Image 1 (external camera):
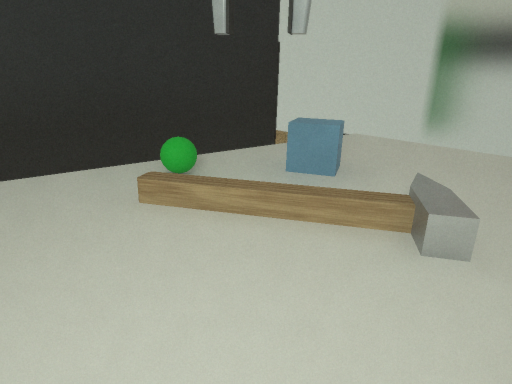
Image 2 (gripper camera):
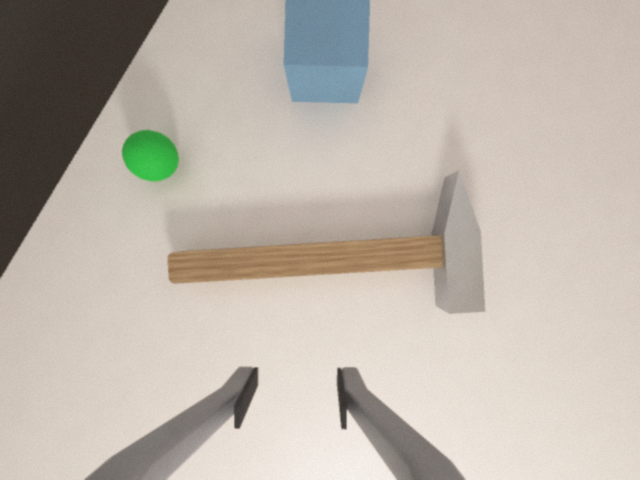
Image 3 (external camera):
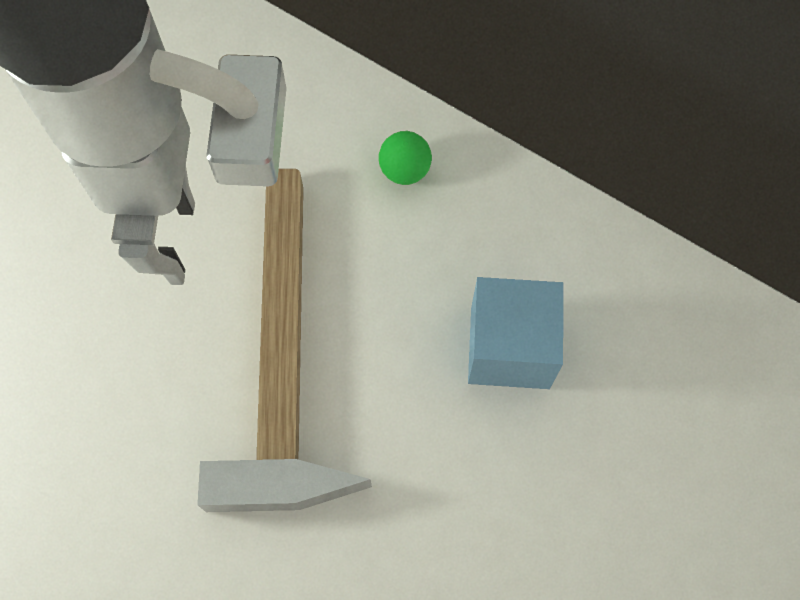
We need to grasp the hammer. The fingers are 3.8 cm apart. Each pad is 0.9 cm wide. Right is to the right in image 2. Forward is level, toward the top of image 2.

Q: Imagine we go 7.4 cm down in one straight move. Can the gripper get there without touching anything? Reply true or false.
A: true
